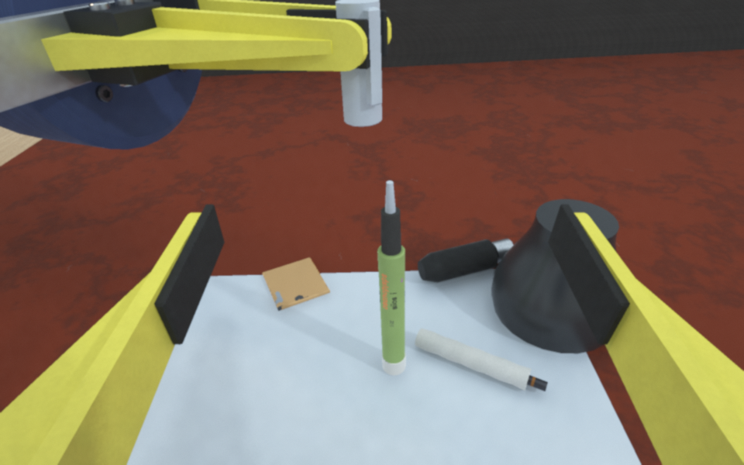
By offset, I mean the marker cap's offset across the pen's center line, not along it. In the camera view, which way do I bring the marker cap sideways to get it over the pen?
To the right

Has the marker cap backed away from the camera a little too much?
No

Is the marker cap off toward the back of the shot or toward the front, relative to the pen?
Toward the front
